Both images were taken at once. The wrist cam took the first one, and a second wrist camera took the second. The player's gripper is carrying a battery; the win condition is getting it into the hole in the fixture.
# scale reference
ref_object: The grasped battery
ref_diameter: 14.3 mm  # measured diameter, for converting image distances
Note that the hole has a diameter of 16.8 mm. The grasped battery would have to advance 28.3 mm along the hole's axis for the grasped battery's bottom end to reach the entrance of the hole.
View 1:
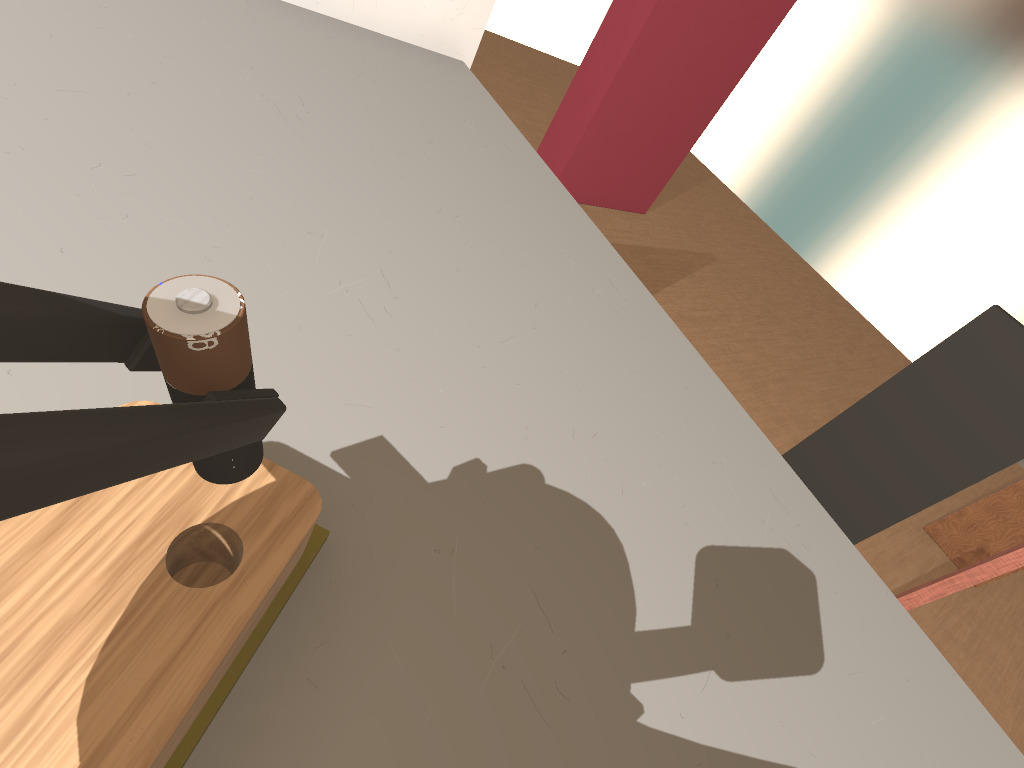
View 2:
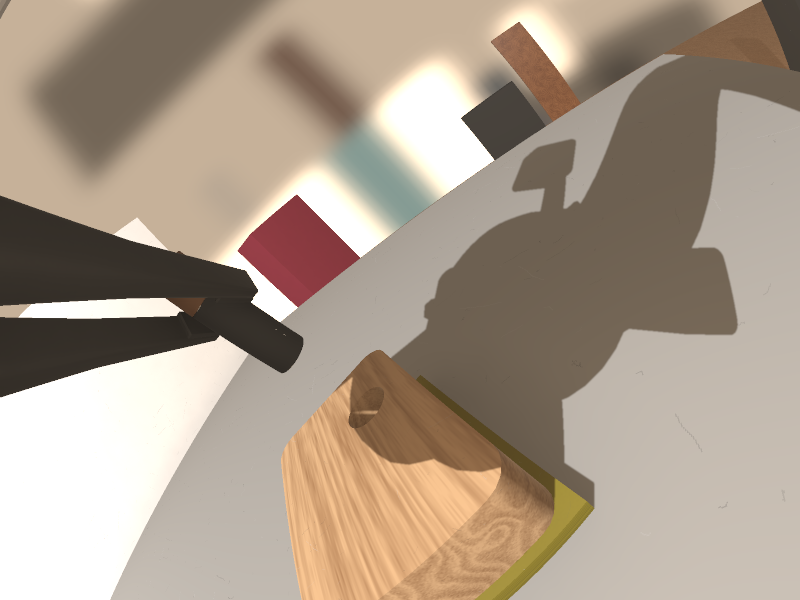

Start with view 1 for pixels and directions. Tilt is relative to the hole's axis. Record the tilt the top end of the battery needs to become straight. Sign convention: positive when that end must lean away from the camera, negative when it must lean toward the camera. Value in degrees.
4°
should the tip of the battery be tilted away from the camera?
no
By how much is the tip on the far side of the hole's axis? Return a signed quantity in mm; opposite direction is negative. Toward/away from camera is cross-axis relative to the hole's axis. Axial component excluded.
10.8
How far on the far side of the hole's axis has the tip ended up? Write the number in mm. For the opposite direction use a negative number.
10.8
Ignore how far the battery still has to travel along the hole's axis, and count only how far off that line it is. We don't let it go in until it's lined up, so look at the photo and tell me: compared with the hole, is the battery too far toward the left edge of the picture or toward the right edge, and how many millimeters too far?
Toward the right edge, 1.9 mm
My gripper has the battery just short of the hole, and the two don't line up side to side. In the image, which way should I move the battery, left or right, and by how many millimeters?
Left, 1.9 mm
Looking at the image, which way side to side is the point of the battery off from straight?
Right
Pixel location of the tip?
(229, 456)
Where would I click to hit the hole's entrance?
(205, 554)
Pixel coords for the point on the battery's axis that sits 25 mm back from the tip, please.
(215, 394)
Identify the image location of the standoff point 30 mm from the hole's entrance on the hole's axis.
(213, 495)
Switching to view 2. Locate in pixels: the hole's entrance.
(365, 407)
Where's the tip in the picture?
(291, 355)
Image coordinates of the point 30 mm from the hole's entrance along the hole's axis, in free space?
(297, 352)
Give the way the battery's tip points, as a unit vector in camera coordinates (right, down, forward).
[0.68, 0.55, 0.48]
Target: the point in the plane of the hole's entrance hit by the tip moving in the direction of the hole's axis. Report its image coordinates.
(351, 403)
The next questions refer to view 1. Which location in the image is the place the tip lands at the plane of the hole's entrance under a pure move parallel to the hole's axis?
(220, 514)
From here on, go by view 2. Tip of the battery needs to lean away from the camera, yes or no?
No
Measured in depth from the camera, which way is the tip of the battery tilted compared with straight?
Away from the camera
